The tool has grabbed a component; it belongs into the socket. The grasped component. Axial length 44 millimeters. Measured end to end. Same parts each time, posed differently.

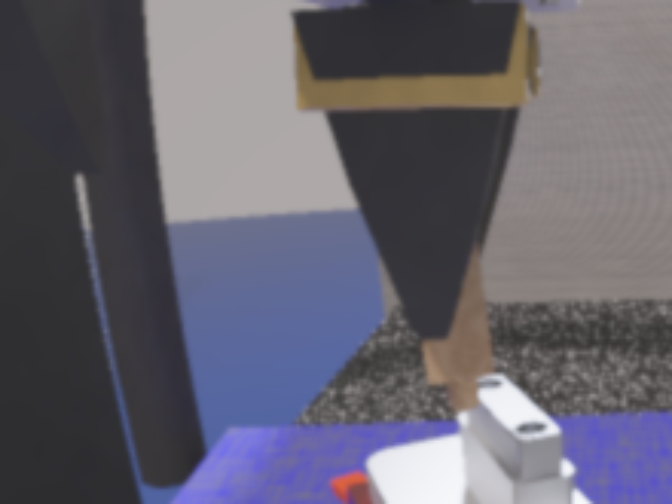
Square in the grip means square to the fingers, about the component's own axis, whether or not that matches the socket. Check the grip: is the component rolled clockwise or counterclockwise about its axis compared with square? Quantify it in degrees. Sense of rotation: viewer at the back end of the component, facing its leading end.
counterclockwise, 9°

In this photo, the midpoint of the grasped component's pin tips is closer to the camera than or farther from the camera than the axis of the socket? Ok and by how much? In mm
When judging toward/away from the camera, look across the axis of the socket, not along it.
closer, 4.8 mm

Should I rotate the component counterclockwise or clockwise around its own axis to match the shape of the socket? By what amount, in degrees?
counterclockwise, 14°

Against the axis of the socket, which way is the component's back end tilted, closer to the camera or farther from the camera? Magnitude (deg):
farther, 1°

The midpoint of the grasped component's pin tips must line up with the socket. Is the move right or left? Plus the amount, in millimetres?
right, 10.3 mm
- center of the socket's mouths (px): [509, 404]
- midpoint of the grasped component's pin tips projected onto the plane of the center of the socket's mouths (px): [465, 416]
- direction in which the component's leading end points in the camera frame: [0.14, 0.94, 0.32]

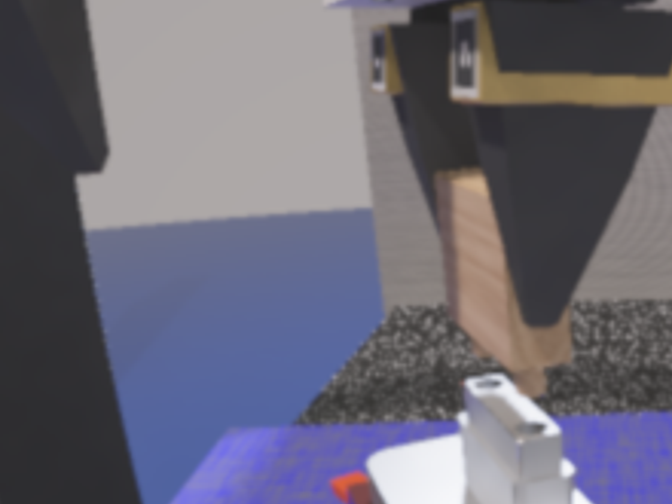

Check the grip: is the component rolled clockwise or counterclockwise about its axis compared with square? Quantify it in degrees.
0°

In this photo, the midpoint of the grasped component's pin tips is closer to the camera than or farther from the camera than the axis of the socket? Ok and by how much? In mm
0.0 mm

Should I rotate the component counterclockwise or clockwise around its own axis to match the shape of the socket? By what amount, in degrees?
0°

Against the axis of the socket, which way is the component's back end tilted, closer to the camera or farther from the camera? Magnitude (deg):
0°

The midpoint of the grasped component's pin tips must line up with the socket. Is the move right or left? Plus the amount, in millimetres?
0.0 mm
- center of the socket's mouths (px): [509, 404]
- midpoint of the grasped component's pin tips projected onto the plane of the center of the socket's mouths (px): [509, 404]
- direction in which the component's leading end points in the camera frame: [0.10, 0.94, 0.33]
